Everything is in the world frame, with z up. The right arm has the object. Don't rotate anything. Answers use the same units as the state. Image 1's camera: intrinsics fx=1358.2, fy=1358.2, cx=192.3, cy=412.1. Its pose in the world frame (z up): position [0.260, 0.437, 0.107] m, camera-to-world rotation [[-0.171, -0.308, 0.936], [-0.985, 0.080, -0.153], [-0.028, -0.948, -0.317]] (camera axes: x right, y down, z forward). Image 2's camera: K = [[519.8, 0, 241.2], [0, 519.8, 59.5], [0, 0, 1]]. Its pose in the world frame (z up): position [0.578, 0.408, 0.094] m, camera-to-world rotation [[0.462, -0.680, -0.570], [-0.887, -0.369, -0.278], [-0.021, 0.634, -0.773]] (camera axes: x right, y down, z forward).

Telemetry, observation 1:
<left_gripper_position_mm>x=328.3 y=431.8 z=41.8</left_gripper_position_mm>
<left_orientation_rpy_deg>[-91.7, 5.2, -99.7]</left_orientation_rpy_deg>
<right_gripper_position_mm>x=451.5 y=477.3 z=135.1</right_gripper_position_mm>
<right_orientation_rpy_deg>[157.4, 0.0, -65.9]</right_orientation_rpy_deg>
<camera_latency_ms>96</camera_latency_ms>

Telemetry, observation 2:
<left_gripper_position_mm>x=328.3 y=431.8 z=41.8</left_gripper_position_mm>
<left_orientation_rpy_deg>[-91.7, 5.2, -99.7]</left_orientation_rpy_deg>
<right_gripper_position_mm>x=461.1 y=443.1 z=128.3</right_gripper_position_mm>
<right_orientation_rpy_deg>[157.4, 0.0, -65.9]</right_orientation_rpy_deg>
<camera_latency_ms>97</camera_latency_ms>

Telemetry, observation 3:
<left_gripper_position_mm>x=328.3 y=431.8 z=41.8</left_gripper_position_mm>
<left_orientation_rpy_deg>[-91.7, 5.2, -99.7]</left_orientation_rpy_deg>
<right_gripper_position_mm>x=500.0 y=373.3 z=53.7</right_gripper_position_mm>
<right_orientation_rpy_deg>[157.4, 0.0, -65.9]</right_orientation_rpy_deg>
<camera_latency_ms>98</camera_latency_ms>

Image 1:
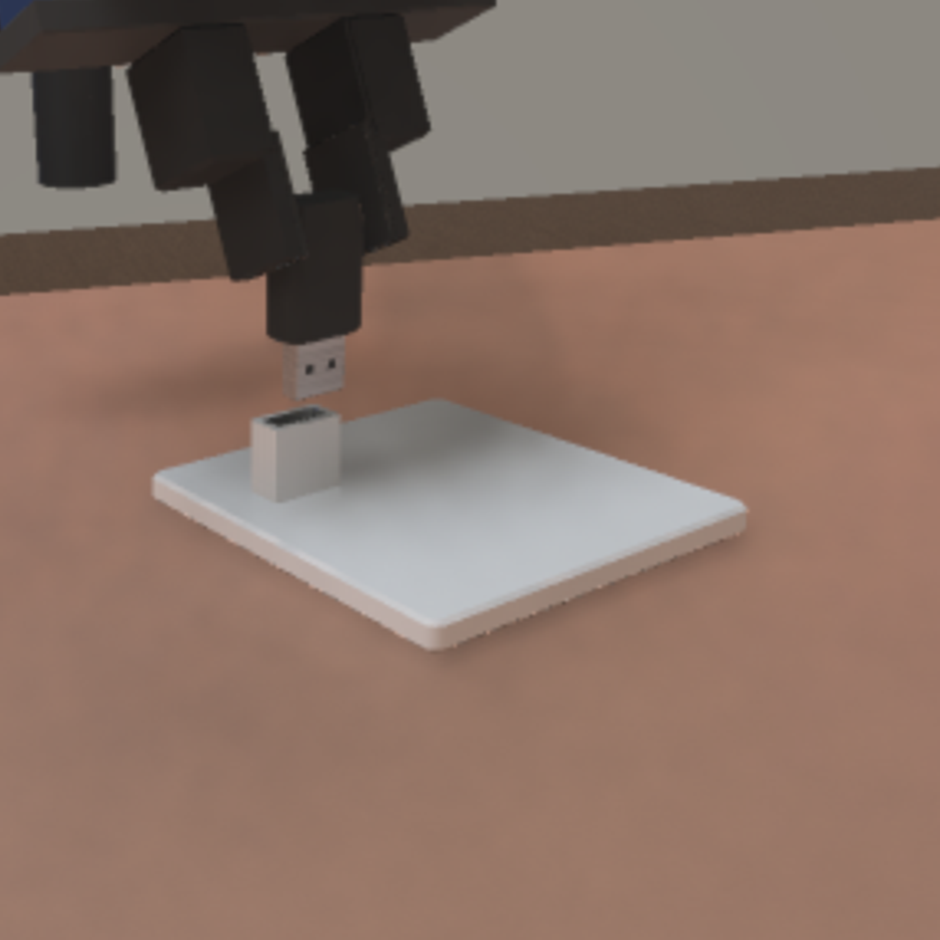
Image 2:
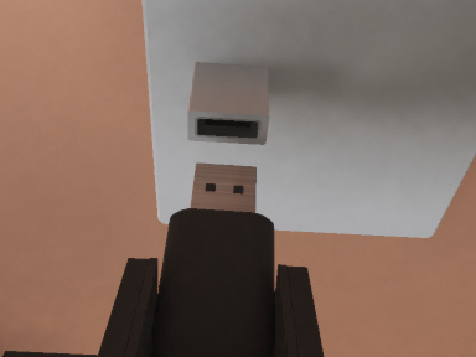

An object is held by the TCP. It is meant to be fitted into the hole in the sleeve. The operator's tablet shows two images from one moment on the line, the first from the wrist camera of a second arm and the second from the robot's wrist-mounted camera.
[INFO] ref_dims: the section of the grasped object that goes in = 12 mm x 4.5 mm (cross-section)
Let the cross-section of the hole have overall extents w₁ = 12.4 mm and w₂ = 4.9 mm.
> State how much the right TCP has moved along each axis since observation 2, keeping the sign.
x=38.9 y=-69.8 z=-74.6

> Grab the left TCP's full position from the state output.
x=328.3 y=431.8 z=41.8
